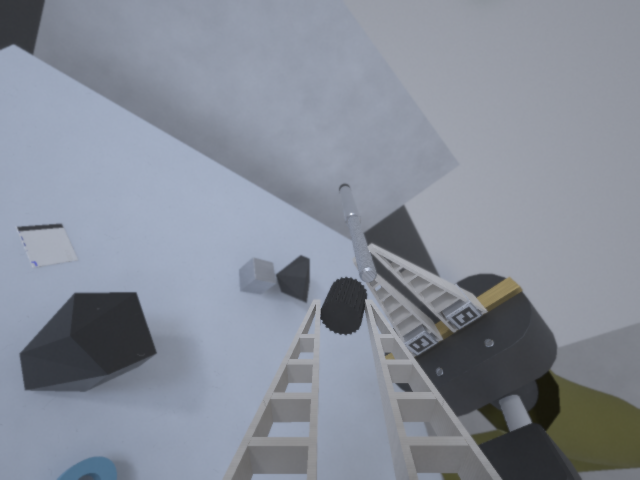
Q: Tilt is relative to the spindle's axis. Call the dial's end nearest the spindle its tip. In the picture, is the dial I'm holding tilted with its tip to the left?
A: No
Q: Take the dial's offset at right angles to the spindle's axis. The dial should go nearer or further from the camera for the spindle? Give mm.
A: Nearer, 3 mm.
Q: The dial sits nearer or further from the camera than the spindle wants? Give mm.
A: Further, 3 mm.
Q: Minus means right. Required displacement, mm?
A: -10 mm
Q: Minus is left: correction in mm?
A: 10 mm
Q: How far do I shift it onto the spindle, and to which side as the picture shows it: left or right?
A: 10 mm to the right
